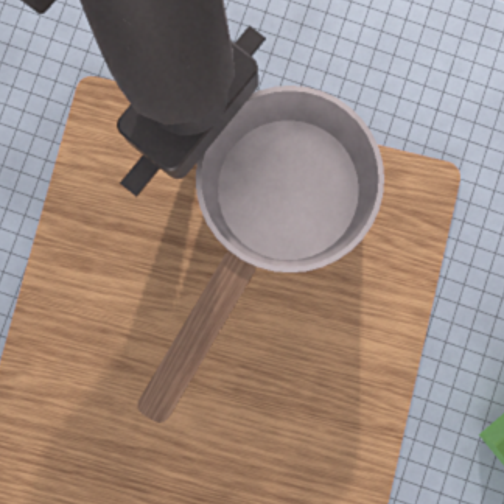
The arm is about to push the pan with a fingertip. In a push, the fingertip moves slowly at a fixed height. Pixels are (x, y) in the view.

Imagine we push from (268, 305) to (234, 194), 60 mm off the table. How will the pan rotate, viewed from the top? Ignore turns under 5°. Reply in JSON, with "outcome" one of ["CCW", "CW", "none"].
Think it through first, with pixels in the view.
In the view, it goes mostly up.
The center of mass is at (283, 194). Projected to the push's height, it's at (283, 189).
The push's line passes left of the center of mass.
Pushing up, left of the center of mass, turns it clockwise.
Answer: {"outcome": "CW"}
